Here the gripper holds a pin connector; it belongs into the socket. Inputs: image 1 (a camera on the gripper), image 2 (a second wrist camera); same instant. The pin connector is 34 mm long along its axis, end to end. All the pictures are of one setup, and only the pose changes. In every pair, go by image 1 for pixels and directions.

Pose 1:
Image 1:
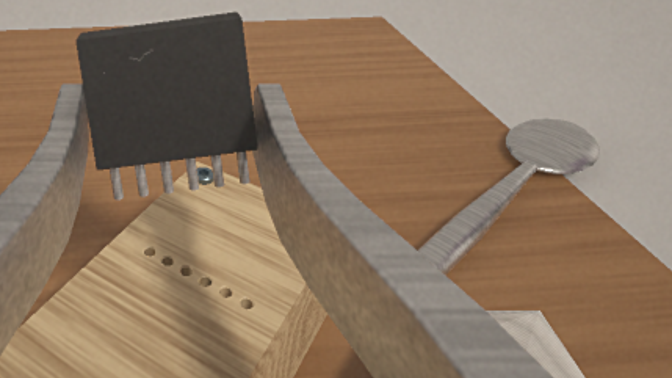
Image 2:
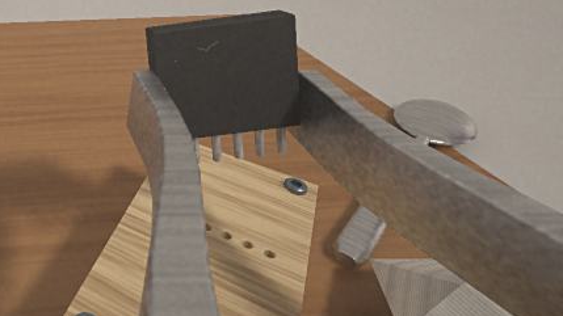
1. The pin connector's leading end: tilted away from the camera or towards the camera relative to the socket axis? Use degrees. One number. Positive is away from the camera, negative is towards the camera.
-12
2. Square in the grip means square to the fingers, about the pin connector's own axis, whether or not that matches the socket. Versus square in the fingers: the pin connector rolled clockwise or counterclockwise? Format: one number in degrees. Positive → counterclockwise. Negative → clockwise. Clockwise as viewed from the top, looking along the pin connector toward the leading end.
-1
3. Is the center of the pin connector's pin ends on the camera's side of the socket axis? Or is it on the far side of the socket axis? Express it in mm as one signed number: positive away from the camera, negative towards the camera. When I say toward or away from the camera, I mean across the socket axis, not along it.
-5

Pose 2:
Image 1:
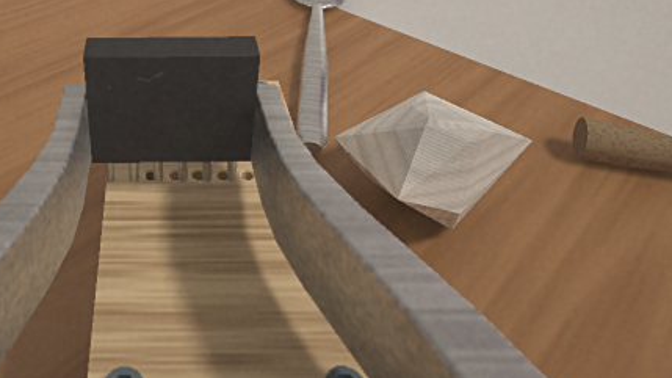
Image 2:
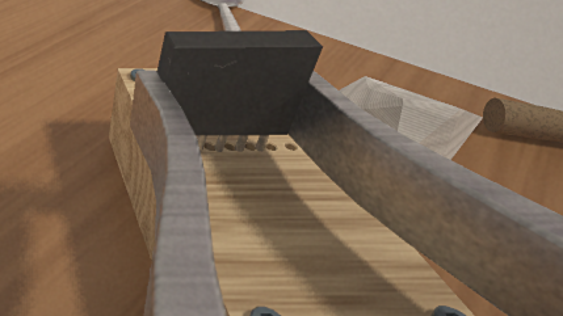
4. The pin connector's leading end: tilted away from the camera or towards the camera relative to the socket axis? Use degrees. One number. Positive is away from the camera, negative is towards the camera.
5
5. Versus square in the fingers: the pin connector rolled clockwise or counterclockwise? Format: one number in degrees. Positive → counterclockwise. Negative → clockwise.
0
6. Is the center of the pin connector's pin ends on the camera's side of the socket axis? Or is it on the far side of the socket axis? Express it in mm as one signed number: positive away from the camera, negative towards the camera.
-2
